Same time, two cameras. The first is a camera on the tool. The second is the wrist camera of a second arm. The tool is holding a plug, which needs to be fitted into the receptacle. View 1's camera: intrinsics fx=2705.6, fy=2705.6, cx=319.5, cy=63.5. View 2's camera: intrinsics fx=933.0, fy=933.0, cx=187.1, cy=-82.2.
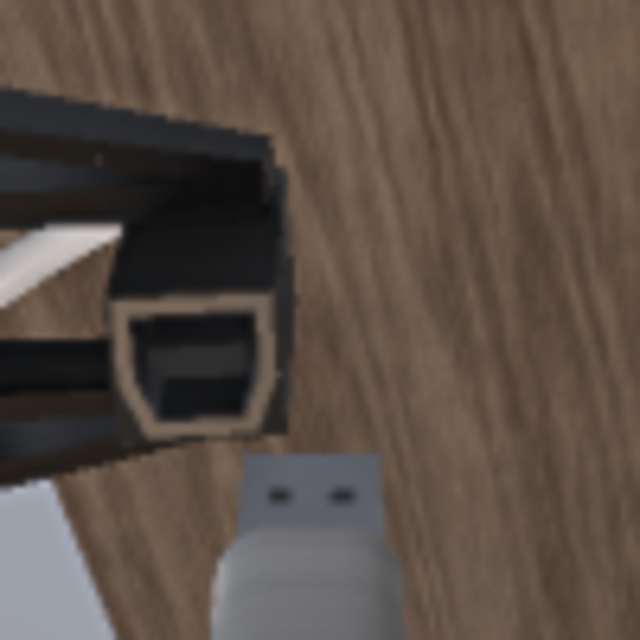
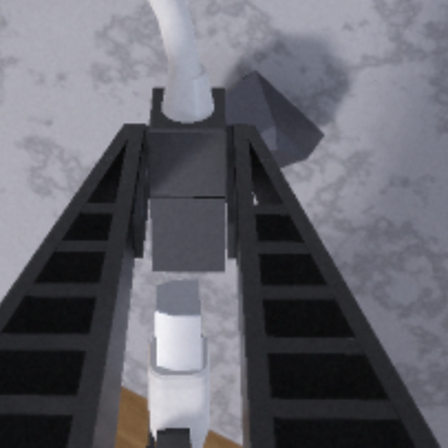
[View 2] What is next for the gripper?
Roll the plug 3 deg counterclockwise, as seen from its rear end. Move the plug 1.9 mm right and 7.8 mm toward the camera. Then push it straight in.
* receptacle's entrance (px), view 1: (196, 366)
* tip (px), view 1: (313, 510)
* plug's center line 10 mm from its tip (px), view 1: (310, 591)
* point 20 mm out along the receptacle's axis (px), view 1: (176, 503)
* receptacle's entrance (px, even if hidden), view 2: (189, 245)
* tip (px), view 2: (177, 296)
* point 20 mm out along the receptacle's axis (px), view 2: (190, 346)
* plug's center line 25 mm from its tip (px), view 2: (179, 408)
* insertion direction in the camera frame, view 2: [-0.01, -0.93, -0.37]
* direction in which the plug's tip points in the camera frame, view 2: [-0.01, -0.93, -0.38]
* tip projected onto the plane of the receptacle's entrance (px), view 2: (176, 210)
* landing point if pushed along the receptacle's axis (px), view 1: (318, 391)

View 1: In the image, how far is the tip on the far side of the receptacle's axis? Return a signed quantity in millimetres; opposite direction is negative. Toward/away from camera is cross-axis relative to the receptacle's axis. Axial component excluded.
+0.9

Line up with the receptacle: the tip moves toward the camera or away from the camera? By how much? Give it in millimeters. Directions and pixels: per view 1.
toward, 0.9 mm
